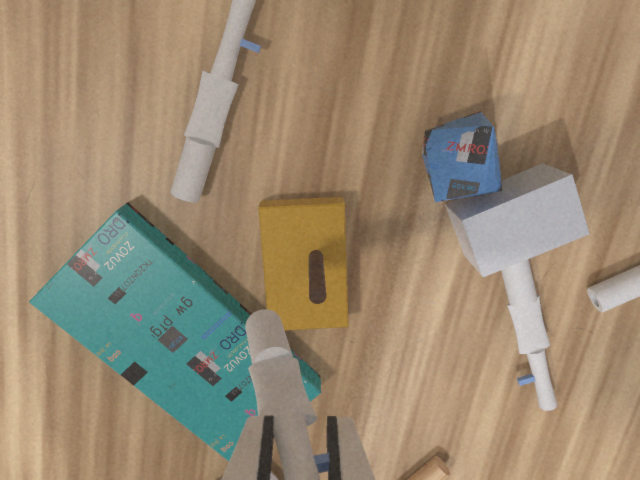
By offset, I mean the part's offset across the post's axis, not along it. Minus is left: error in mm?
-16.0 mm
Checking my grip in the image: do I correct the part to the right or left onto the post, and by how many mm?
Right, 16.0 mm
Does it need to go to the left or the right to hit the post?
right
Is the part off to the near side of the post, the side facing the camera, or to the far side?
far
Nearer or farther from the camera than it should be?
farther
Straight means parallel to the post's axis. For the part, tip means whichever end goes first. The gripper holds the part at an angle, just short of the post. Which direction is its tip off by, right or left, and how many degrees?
Left, 11.5 degrees
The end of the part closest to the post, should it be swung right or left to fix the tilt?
It should be swung right.
